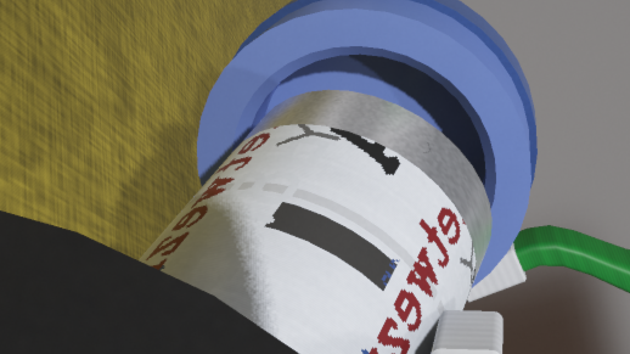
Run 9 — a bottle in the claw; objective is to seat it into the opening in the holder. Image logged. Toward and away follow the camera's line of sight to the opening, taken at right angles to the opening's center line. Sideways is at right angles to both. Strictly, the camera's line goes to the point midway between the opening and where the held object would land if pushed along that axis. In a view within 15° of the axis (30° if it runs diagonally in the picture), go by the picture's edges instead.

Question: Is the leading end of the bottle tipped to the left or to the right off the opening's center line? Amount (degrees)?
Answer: right, 7°

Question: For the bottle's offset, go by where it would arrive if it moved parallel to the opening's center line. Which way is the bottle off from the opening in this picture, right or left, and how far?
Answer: Right, 2.5 mm

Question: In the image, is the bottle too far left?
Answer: No

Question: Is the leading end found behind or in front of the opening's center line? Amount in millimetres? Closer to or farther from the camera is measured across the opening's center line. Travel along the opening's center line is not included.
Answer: in front, 2.7 mm

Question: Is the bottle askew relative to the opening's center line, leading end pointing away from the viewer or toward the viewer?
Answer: toward

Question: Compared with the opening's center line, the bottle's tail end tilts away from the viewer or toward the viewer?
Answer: away

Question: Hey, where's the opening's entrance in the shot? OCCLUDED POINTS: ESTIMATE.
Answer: (364, 175)

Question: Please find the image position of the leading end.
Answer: (372, 192)

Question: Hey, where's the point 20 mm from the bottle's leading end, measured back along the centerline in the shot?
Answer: (323, 273)

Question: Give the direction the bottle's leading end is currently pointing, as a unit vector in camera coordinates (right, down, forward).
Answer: [0.27, -0.61, 0.74]

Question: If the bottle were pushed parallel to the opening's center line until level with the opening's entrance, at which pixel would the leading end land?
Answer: (382, 168)

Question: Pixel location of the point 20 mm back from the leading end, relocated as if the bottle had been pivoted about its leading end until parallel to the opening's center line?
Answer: (351, 247)
